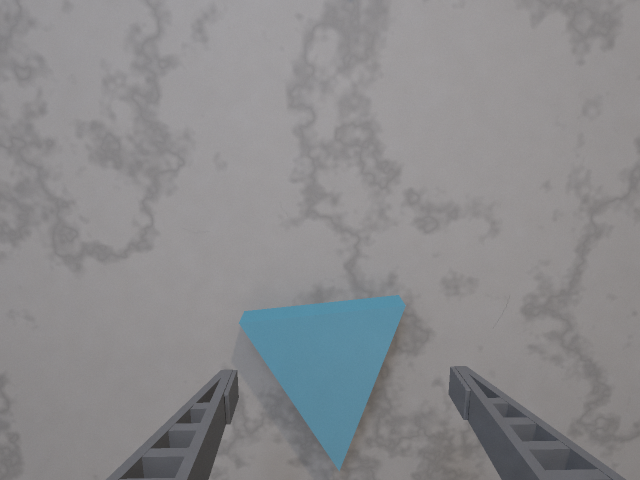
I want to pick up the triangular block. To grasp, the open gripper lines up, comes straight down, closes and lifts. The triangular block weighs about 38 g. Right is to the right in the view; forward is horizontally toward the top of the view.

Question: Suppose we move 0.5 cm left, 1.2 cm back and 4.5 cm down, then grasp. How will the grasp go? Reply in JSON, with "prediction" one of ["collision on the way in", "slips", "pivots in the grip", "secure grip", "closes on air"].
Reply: {"prediction": "secure grip"}

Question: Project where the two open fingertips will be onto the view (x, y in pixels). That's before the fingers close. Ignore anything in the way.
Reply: (247, 351) and (402, 349)

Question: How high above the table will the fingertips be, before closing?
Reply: 0.9 cm
